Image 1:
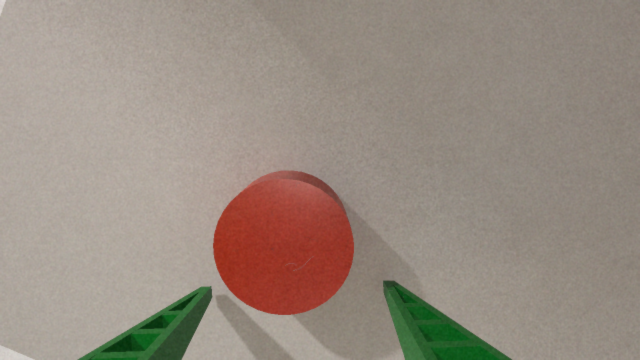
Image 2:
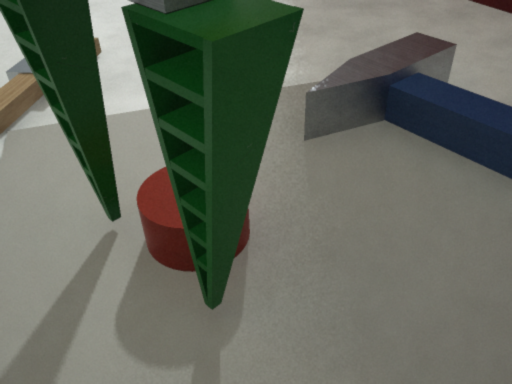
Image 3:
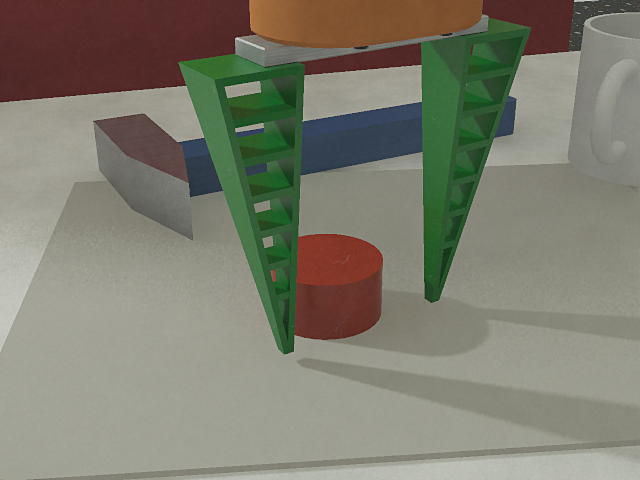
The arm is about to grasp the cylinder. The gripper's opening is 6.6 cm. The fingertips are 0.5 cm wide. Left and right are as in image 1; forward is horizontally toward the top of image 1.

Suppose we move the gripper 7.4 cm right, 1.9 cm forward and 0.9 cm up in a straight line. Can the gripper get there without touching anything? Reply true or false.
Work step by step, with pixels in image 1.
Path of the gripper's tip: (297, 289) to (501, 248)
Height above the table: 0.4 cm to 1.3 cm
After 1.5 cm, a finger hits the cylinder at (236, 295).
Answer: false
